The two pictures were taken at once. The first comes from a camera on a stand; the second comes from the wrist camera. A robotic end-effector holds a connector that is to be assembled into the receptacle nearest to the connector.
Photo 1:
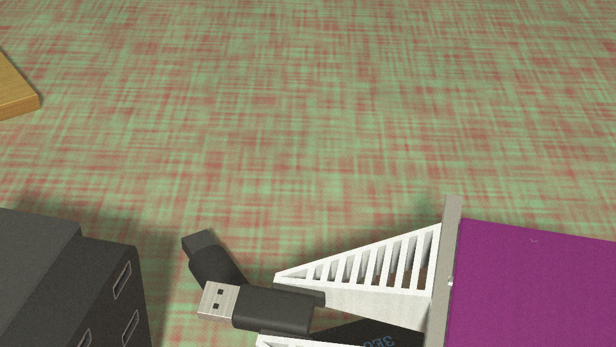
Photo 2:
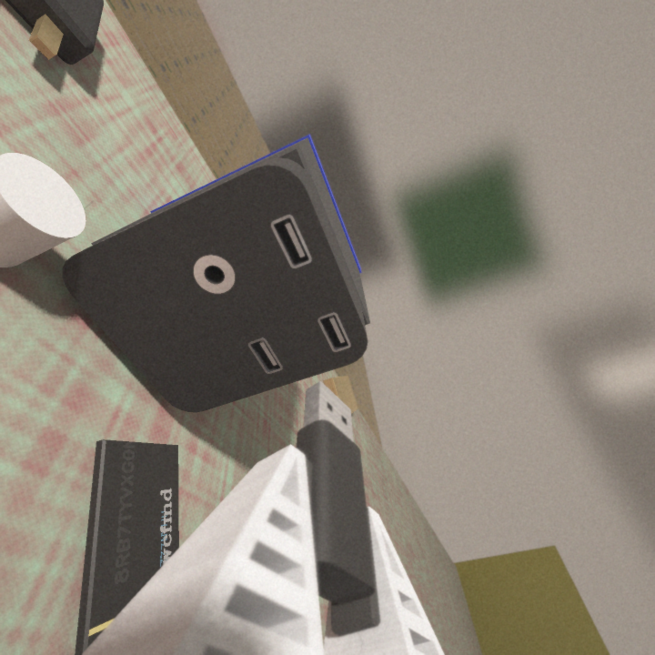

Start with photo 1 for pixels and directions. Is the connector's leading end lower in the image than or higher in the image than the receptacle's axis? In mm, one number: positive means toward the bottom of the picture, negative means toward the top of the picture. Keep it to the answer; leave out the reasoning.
+1
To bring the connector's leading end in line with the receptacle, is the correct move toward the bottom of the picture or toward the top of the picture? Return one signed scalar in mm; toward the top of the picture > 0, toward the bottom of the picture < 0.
+1
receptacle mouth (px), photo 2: (334, 333)
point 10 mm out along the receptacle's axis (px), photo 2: (335, 352)
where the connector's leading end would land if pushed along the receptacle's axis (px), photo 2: (328, 335)
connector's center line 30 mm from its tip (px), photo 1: (291, 314)
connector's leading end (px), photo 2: (328, 399)
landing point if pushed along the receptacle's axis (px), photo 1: (123, 283)
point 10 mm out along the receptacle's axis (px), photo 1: (150, 285)
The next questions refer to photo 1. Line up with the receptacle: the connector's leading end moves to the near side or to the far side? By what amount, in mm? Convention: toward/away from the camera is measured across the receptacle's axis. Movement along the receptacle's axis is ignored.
near side, 2 mm
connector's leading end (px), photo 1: (202, 299)
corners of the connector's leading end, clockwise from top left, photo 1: (206, 280), (208, 286), (198, 318), (196, 312)
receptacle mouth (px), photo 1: (122, 279)
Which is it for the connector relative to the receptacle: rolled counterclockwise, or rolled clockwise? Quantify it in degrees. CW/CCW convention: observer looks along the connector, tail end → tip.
counterclockwise, 16 deg
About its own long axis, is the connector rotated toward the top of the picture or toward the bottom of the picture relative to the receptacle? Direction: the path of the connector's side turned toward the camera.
down
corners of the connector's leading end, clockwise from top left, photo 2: (305, 389), (320, 380), (351, 409), (336, 417)
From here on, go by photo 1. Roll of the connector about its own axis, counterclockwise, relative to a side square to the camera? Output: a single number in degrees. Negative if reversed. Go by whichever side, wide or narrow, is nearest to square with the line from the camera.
-26
